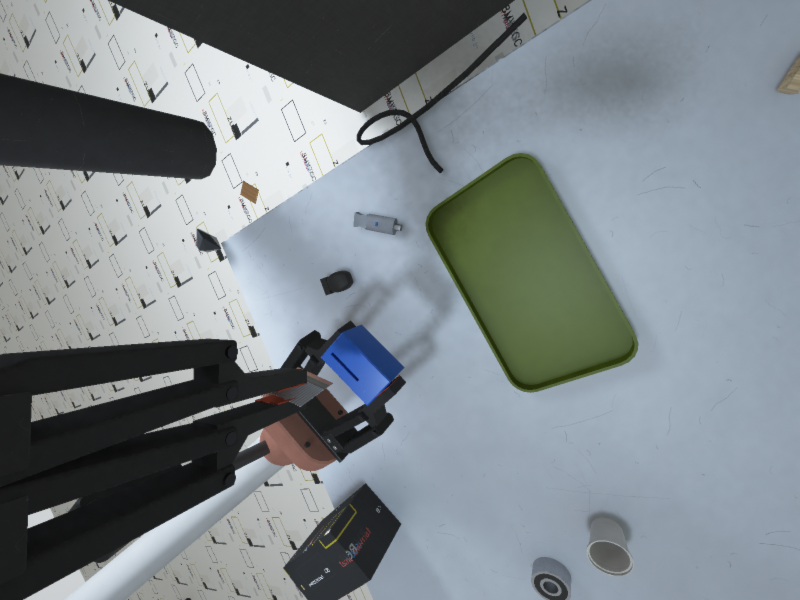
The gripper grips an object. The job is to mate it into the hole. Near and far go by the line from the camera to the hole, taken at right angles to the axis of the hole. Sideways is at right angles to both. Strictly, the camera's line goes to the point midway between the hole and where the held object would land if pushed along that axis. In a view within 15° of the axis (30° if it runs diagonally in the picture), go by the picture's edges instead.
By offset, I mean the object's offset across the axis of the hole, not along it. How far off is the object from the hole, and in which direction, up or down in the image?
4.7 mm up
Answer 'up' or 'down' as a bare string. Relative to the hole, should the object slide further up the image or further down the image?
down
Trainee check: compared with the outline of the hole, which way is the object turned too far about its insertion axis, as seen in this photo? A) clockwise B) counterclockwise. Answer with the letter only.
B
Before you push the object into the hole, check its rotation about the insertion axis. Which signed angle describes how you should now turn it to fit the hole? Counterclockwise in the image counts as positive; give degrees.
-24°
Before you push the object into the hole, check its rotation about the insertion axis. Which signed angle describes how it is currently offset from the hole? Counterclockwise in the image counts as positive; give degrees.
+24°
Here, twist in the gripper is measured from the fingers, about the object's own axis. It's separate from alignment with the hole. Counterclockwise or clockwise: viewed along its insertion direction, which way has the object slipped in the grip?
It has slipped clockwise in the grip.
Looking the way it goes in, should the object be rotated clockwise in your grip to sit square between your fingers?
No
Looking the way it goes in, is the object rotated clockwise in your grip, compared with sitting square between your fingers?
Yes
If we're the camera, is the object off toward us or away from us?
away from us
